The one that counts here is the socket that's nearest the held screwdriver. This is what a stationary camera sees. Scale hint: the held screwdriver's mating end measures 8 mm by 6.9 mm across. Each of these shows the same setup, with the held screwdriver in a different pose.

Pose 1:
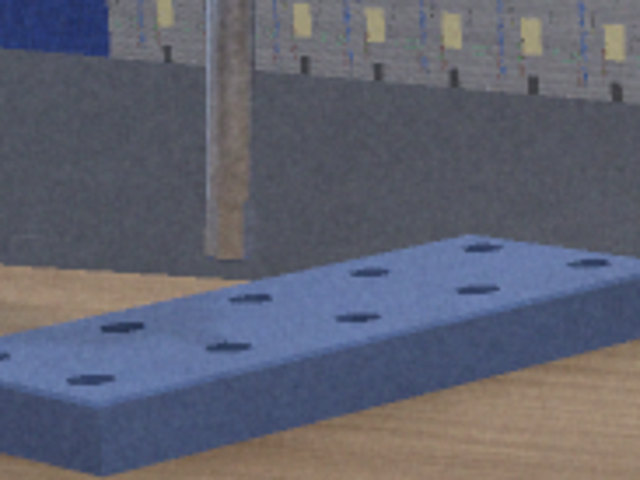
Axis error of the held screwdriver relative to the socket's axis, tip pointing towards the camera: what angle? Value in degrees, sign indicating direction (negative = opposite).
-3
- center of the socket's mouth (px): [229, 347]

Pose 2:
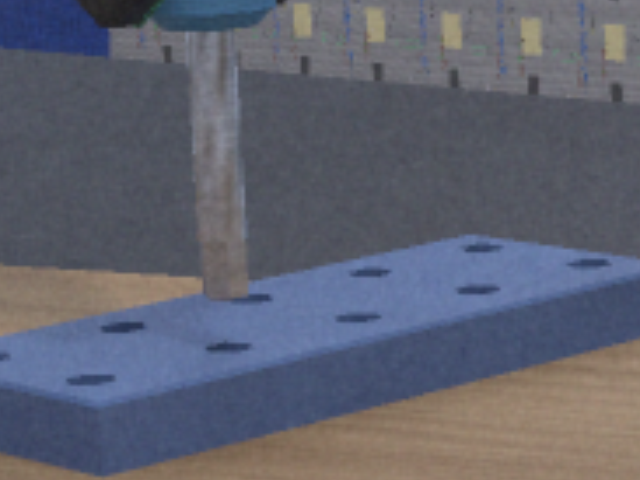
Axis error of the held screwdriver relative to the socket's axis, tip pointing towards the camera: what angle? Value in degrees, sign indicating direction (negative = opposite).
0
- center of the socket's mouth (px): [229, 347]

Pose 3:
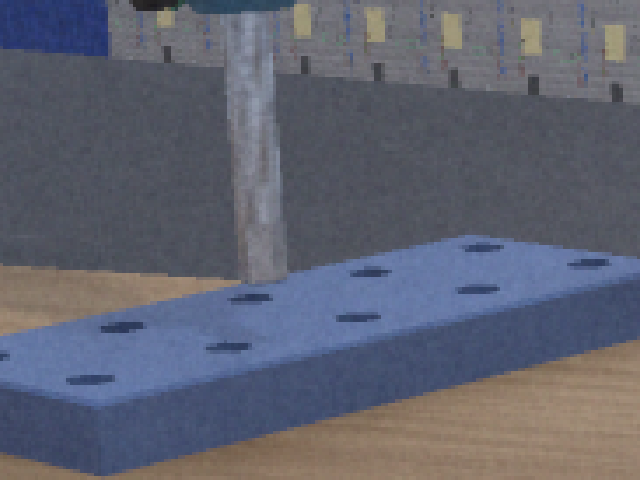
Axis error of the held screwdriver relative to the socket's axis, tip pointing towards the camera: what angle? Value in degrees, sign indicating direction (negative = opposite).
2
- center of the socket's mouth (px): [229, 347]

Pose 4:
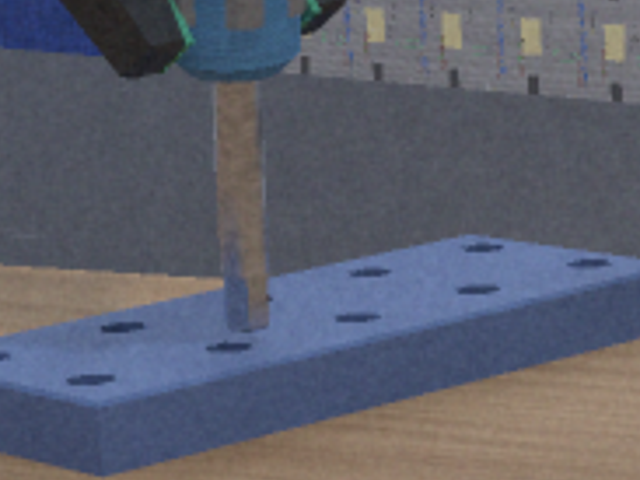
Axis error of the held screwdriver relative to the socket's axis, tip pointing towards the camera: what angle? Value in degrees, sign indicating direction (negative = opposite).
-11
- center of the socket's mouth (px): [229, 347]

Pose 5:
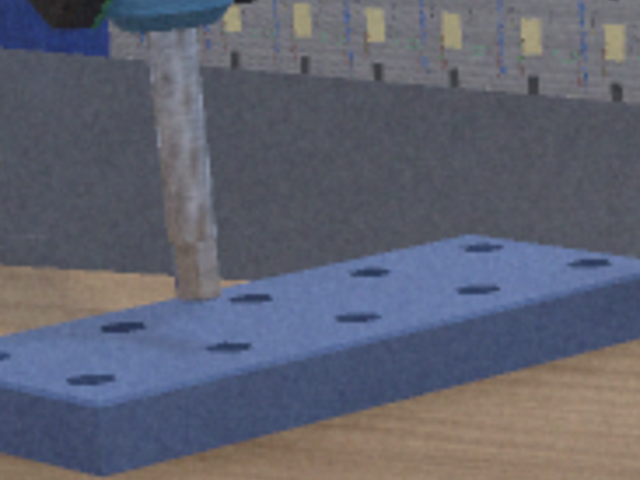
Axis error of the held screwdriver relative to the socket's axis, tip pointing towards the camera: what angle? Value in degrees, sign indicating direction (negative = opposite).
0
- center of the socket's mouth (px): [229, 347]

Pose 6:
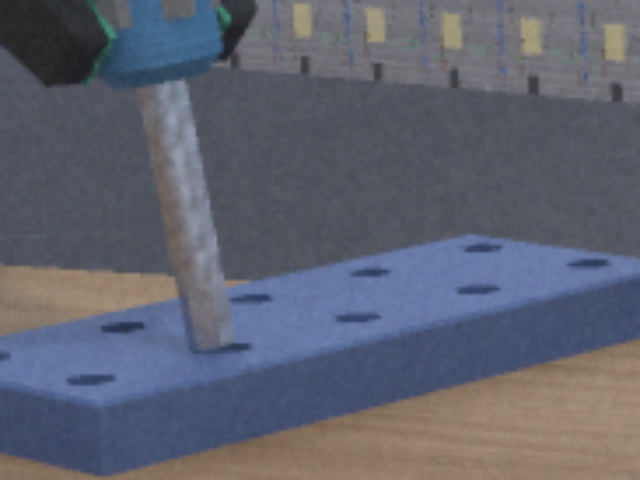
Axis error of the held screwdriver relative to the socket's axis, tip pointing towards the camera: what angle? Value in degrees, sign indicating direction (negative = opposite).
2
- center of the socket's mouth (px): [229, 347]

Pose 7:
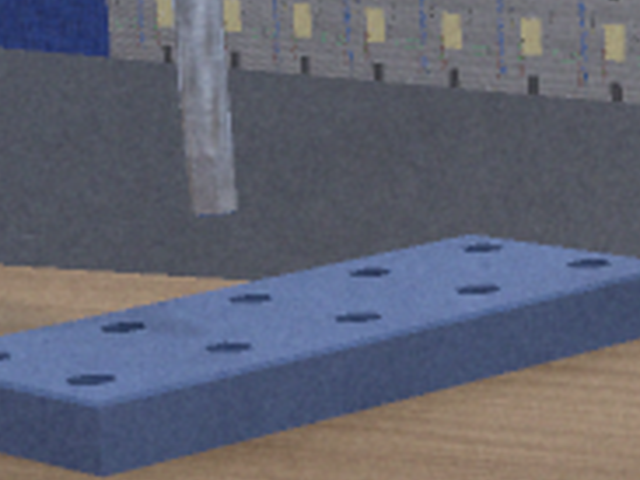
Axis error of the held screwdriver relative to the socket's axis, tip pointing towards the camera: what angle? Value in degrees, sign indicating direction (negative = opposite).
2
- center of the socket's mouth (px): [229, 347]

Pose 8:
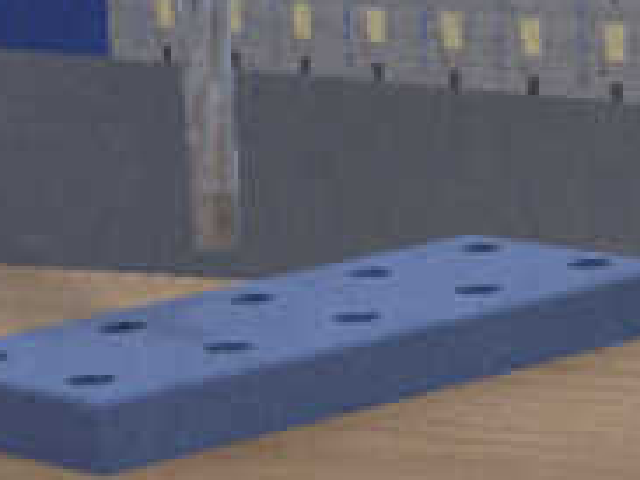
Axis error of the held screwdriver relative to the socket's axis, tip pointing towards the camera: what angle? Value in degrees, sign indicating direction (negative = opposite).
-1
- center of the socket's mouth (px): [229, 347]
